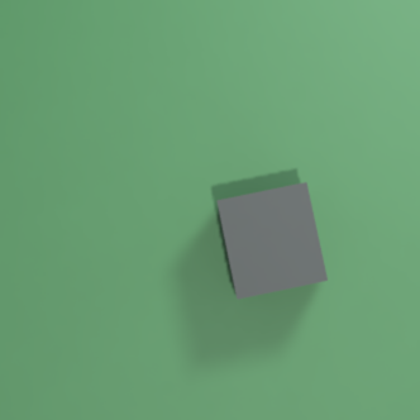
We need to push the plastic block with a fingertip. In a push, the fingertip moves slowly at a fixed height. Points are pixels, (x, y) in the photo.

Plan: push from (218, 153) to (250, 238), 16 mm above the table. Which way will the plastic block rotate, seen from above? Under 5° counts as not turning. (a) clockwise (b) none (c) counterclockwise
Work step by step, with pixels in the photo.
In the photo, it goes mostly down.
The center of mass is at (270, 242).
The push's line passes left of the center of mass.
Pushing down, left of the center of mass, turns it counterclockwise.
Answer: c
